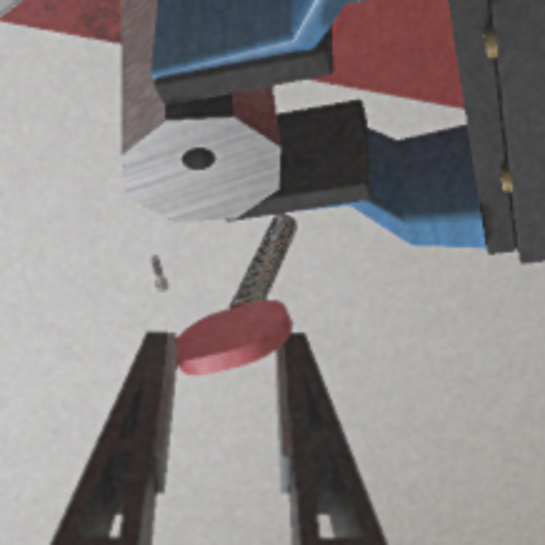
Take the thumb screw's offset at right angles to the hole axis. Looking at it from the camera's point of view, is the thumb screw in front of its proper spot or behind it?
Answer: behind
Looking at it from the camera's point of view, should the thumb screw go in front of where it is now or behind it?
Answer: front
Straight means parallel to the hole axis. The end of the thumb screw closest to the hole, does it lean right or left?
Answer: It leans right.
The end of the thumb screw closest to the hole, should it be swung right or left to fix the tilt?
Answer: It should be swung left.
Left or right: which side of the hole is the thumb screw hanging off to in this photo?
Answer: right
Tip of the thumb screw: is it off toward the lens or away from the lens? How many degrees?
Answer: Away from the lens, 26°
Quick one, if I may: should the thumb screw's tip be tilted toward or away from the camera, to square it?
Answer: Toward
